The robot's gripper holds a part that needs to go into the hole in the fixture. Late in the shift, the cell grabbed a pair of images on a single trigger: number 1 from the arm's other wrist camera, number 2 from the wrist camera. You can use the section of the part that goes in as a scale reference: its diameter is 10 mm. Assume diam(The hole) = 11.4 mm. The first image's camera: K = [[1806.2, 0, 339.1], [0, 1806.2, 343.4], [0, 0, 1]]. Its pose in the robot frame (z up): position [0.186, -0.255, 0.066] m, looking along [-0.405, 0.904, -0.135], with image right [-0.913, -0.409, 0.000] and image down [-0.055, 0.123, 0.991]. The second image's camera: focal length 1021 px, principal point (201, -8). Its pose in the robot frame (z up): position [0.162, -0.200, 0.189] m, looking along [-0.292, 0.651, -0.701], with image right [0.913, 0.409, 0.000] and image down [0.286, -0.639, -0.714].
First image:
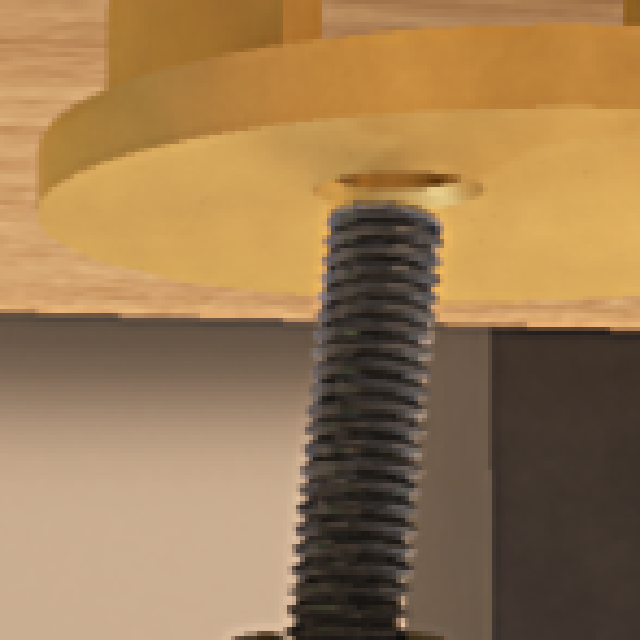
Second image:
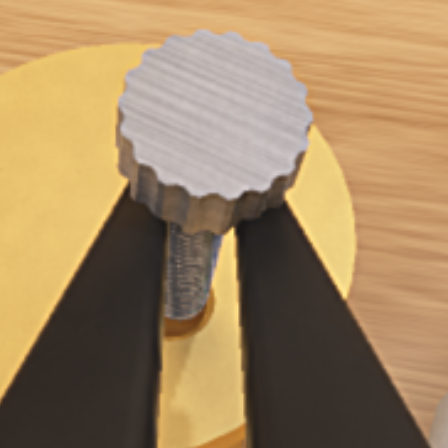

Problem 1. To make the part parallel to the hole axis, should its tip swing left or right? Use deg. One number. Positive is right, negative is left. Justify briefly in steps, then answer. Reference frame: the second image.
Tip at (178, 291)
50 mm back along its center line: (210, 137)
If it were straight, that would be at (172, 96)
The difference has a component of 35.5 px right
At about 7.73 px/mm, that's 35.5 / 7.73 = 4.6 mm
Its rear end leans asin(4.6 / 50) = 5° that way, so its tip points left
Answer: 5

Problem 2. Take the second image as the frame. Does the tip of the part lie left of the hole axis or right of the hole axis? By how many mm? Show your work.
Tip at (178, 291), hole at (172, 300)
Gap along the axis ≈ 2.2 mm
Pushed straight in, it lands at (178, 298)
Its miss has a component of 6.3 px right
Scale that way ≈ 6.0 px/mm
Offset = 6.3 / 6.0 = 1.0 mm
Answer: right, 1.0 mm

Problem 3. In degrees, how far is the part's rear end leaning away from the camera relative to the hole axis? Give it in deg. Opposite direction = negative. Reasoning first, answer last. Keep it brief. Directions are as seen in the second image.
Tip at (178, 291)
50 mm back along its center line: (210, 137)
If it were straight, that would be at (172, 96)
The difference has a component of 39.7 px towards the camera
At about 6.12 px/mm, that's 39.7 / 6.12 = 6.5 mm
Its rear end leans asin(6.5 / 50) = 7° that way, so its tip points away from the camera
Answer: -7

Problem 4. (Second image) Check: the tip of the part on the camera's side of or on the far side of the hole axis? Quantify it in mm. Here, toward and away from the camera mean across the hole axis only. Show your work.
The second image: tip at (178, 291), hole at (172, 300)
The first image: tip at (386, 218), hole at (398, 191)
Let g be the gap along the axis, d the offset away from the second image's camera, and s the offset to the right in the second image
s ≈ 1.1 mm
In the second image it looks 1.4 mm out along the axis: 0.48 g + 0.88 d - 0.01 s = 1.4
In the first image it looks 2.2 mm out along the axis: 0.98 g + 0.22 d = 2.2
Solving: g = 2.1 mm, d = 0.4 mm
Answer: far side, 0.4 mm
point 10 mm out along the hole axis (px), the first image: (399, 311)
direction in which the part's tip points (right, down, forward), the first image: [0.10, -0.96, 0.26]
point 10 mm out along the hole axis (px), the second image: (171, 269)
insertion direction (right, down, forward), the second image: [0.00, 0.71, 0.70]
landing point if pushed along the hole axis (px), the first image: (386, 192)

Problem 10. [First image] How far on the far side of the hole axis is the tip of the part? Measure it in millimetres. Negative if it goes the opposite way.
0.4
